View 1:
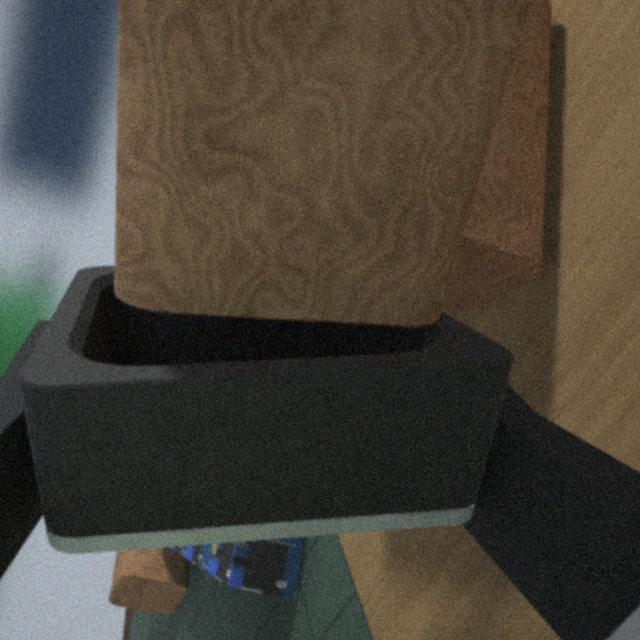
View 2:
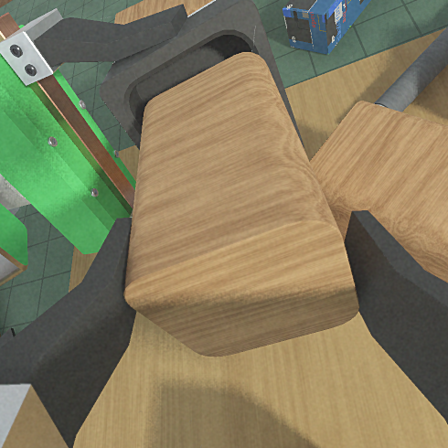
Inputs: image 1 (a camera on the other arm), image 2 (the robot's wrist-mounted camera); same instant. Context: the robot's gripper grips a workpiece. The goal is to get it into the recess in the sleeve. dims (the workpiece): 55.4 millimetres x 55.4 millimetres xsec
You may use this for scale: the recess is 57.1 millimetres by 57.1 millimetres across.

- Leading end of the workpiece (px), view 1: [258, 277]
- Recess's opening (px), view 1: [237, 299]
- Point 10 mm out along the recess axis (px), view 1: [238, 248]
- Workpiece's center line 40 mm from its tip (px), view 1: [289, 47]
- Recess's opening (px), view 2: [209, 124]
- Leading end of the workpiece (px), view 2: [222, 133]
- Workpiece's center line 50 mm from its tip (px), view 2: [235, 209]
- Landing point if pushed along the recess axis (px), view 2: [221, 129]
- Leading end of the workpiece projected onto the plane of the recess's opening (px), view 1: [258, 293]
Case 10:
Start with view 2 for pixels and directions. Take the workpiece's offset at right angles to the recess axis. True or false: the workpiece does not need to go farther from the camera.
True
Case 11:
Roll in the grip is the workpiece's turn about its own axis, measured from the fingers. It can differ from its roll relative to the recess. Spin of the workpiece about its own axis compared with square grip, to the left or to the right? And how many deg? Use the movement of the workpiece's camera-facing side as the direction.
Left, 24°
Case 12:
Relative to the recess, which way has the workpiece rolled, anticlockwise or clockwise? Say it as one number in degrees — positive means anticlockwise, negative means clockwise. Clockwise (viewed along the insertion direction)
-1
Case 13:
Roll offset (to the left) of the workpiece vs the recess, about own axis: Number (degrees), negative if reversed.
-1
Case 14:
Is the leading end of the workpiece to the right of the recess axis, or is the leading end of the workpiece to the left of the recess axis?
Right
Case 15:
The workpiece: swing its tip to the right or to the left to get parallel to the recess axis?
Right
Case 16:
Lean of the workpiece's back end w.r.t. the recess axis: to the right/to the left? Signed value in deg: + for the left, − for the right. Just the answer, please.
-2
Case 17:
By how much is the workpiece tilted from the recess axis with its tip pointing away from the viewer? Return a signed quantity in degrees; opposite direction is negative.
-5
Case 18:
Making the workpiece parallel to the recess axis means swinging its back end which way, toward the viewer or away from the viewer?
Toward
